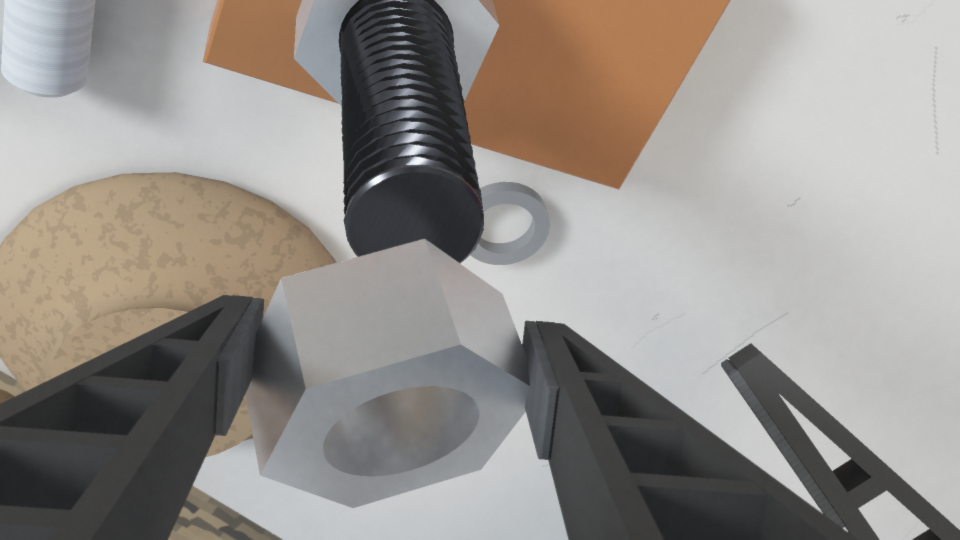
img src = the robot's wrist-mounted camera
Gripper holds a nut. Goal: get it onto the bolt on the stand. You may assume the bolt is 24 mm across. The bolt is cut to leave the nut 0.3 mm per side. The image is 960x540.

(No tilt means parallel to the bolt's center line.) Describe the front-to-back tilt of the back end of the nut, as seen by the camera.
Leaning away from the camera

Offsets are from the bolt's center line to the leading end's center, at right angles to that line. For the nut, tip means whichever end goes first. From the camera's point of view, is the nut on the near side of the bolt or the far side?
The far side.

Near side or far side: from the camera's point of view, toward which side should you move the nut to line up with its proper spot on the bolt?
Near side

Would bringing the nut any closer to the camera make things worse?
No

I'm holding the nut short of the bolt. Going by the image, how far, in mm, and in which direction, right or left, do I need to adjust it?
8.1 mm, right

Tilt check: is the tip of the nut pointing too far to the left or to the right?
left
